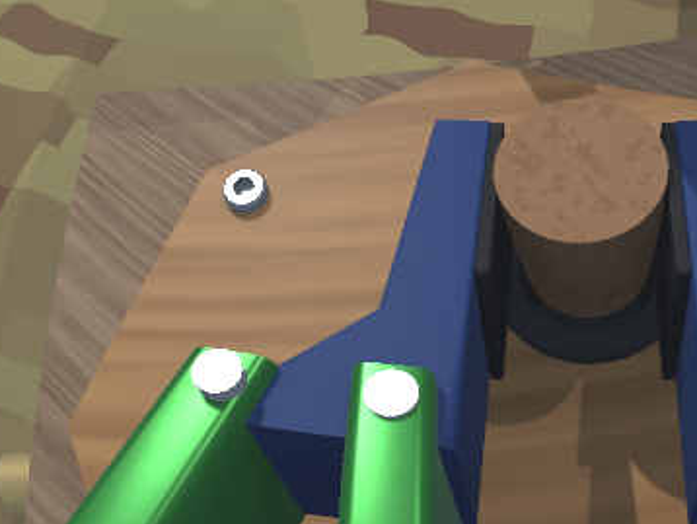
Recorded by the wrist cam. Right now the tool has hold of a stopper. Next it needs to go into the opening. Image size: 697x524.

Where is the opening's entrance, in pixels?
[589, 267]
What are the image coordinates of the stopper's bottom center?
[588, 262]
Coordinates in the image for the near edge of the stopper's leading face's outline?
[587, 317]
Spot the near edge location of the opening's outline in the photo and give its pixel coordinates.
[588, 331]
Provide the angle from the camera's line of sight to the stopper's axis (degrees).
27
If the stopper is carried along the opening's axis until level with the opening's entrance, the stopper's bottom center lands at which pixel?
[588, 267]
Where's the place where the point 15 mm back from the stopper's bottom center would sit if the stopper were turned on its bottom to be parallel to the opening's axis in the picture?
[588, 203]
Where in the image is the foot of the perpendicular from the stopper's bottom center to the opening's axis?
[589, 263]
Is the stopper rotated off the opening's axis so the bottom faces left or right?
right
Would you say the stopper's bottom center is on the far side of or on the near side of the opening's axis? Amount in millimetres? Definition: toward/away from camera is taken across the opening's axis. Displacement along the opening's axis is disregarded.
0 mm
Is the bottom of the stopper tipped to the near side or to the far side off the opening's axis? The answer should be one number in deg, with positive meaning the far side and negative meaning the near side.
0
